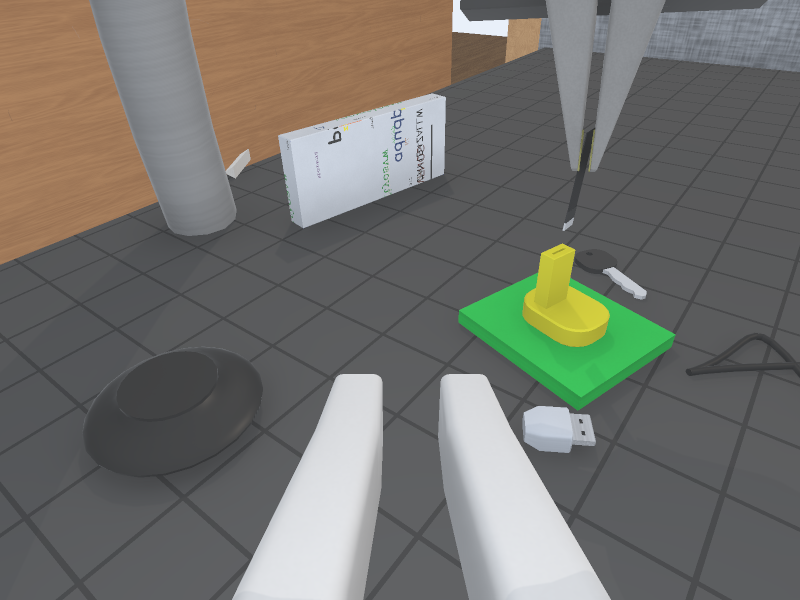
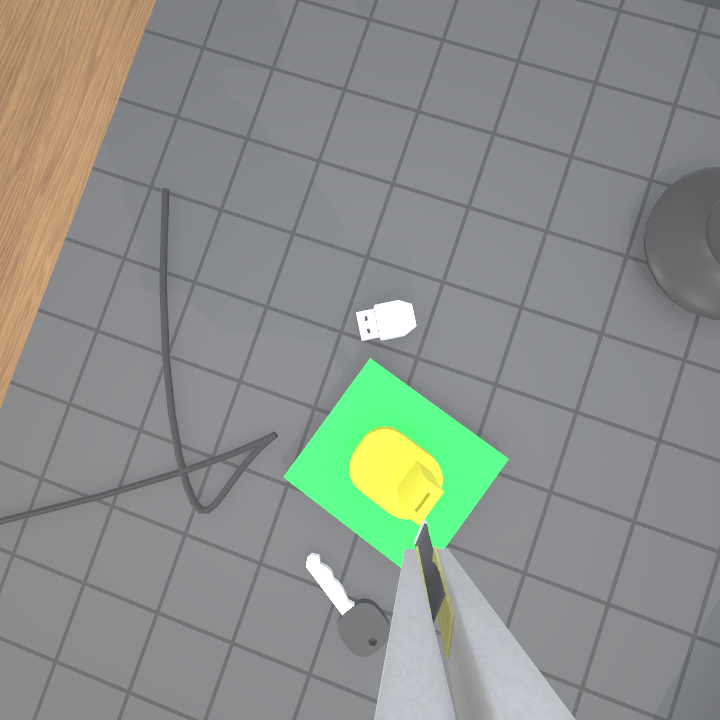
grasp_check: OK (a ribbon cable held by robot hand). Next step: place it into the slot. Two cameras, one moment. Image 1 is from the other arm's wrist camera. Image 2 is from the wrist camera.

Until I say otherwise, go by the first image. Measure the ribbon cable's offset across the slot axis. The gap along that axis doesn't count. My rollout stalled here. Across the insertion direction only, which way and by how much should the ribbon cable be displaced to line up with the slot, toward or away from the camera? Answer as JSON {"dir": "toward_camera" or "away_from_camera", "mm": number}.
{"dir": "toward_camera", "mm": 6}
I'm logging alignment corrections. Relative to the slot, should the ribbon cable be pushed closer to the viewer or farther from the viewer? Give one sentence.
It should be pushed closer to the viewer.
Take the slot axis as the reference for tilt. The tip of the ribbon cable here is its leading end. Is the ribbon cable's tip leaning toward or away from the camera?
It's leaning away from the camera.
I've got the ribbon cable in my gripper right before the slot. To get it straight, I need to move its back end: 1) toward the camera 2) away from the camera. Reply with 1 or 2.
2
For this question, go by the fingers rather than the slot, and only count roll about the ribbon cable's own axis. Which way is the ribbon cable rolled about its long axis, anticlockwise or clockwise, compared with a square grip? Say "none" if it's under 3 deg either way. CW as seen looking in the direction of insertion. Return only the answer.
Clockwise
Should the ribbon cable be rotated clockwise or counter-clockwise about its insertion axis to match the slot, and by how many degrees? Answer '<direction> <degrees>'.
clockwise 12
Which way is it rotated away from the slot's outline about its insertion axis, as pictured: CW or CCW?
CCW
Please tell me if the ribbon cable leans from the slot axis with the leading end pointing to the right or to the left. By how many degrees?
3 deg left
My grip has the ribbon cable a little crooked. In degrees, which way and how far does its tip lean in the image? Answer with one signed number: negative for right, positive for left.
3°
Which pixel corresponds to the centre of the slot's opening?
(558, 250)
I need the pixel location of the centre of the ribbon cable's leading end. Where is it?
(567, 227)
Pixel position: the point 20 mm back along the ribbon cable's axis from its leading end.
(576, 189)
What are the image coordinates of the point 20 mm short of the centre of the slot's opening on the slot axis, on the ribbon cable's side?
(564, 212)
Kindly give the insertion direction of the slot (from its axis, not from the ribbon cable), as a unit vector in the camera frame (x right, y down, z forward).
[0.03, 0.81, 0.58]
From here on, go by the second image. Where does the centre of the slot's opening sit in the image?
(422, 502)
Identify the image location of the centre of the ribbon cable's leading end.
(420, 530)
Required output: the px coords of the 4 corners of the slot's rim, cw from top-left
(427, 492), (430, 494), (417, 512), (414, 510)
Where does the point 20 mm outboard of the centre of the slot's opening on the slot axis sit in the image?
(431, 526)
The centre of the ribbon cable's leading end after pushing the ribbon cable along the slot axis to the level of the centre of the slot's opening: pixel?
(416, 518)
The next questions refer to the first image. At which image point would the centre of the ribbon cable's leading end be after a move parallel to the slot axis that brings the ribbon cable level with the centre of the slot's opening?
(564, 245)
